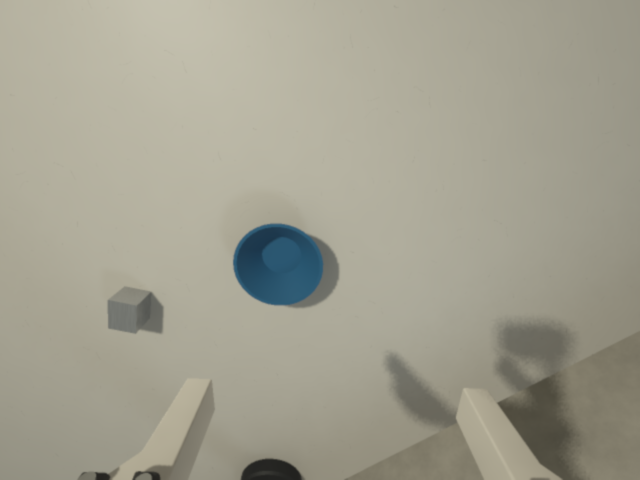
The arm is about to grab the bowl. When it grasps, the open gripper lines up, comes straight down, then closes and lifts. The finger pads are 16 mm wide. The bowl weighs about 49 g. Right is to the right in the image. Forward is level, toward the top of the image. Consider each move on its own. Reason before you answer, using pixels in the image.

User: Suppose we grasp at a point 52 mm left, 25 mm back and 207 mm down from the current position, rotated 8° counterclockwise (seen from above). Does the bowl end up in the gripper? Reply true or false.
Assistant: Open fingertips: [232, 260] and [325, 252]
Their height above the table: 9 mm
Way in: clear.
The fingers overlap it by 24 mm from their tips.
Width at the pads: 87 mm
Once gripped, the pads press on it head-on.
Weight: about 49 g
Center of mass: [280, 259], 2 mm horizontally from the middle of where it's gripped
The pads can hold that.
Answer: true

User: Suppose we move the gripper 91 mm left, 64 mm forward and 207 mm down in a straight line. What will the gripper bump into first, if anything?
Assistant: Path of the gripper's tip: [336, 399] to [233, 170]
Height above the table: 215 mm to 8 mm
Nothing is in the way.
Answer: Nothing

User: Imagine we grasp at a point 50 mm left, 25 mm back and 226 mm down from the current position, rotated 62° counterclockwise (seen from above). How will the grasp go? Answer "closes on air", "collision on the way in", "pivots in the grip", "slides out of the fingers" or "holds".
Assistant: Open fingertips: [262, 283] and [304, 212]
Their height above the table: -11 mm
Way in: a finger hits the table at [311, 218].
Answer: collision on the way in
